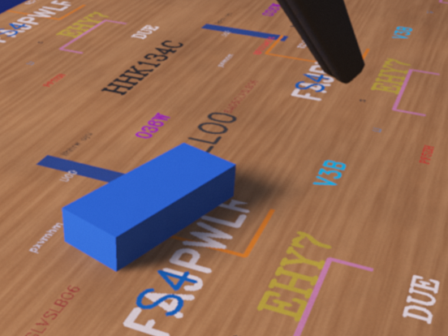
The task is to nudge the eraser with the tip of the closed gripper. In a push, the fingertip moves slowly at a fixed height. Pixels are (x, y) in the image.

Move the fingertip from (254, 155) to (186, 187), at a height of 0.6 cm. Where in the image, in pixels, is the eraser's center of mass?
(153, 201)

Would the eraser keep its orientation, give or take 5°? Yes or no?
Yes
